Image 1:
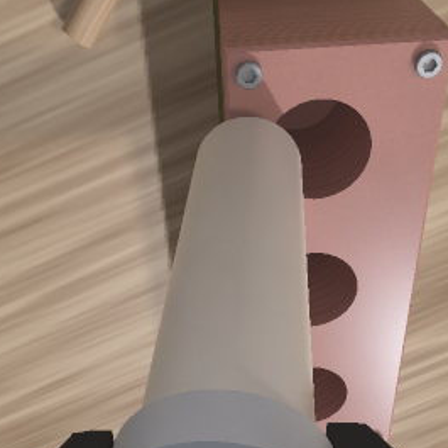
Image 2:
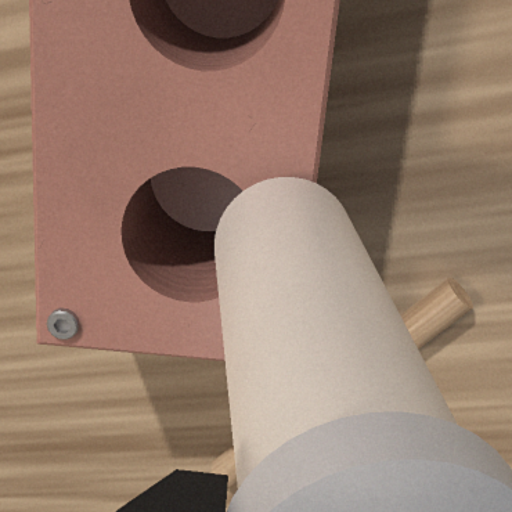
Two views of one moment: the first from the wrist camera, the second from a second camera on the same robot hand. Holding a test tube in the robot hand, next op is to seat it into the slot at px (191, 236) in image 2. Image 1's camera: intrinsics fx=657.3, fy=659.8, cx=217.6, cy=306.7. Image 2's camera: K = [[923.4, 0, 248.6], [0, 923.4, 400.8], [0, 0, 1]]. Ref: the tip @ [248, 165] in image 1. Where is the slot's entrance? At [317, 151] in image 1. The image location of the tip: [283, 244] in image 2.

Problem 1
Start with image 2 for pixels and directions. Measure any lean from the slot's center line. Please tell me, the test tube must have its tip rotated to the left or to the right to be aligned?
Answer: To the right.
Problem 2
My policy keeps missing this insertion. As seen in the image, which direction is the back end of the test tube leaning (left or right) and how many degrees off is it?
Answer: Right, 6 degrees
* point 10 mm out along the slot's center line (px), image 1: [324, 170]
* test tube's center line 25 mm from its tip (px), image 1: [243, 221]
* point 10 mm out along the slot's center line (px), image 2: [186, 255]
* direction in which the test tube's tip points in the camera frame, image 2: [-0.07, -0.48, 0.87]
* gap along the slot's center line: 2.7 mm
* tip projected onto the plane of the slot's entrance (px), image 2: [283, 239]
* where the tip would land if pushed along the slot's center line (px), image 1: [247, 160]
